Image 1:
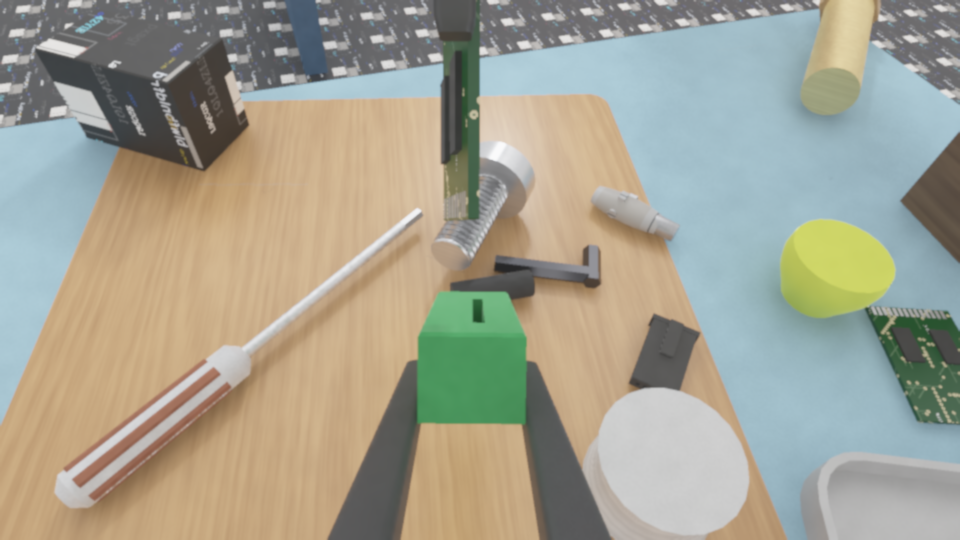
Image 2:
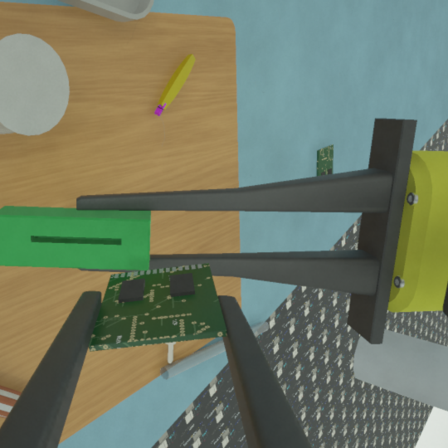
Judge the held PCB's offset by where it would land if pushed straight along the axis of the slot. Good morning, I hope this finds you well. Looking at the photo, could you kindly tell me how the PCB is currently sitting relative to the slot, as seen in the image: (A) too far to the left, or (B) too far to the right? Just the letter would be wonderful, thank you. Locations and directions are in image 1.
A
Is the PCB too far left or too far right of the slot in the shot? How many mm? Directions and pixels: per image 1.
Left, 3.8 mm
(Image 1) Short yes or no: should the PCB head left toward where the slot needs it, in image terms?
No
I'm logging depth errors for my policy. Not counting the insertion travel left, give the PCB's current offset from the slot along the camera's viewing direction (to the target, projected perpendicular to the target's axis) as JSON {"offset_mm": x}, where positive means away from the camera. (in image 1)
{"offset_mm": -29.5}
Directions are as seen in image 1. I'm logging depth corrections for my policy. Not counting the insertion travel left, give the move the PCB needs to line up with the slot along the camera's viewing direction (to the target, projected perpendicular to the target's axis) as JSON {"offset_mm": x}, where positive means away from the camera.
{"offset_mm": 29.5}
